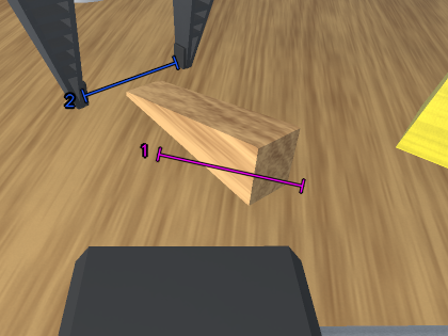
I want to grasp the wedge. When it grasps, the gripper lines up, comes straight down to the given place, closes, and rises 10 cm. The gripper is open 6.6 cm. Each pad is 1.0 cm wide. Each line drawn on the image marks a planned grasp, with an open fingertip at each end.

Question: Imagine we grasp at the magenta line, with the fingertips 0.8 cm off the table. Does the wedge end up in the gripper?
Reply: No.
